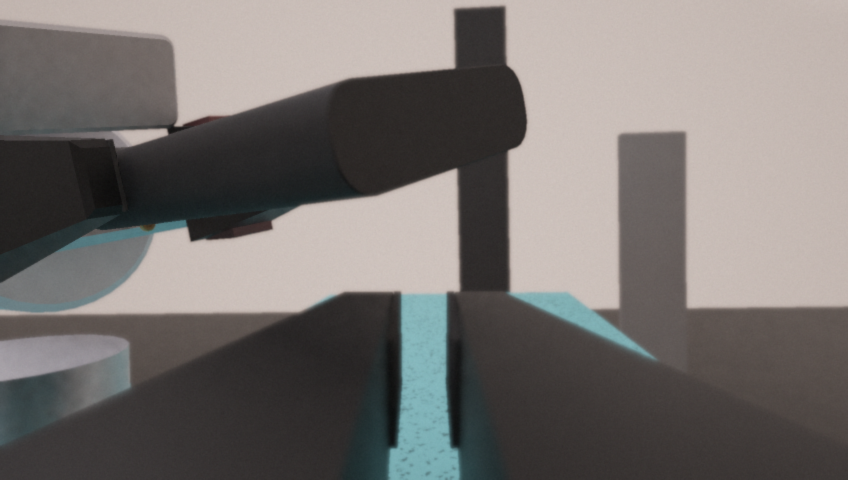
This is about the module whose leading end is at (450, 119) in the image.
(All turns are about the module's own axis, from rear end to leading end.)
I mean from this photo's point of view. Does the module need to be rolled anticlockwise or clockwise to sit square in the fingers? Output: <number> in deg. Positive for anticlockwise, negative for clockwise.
-5
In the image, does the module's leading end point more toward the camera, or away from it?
Toward
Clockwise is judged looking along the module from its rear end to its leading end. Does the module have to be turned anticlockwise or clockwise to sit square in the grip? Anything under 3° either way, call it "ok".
Anticlockwise
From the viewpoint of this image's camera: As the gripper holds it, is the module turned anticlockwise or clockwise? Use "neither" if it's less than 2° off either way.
Anticlockwise
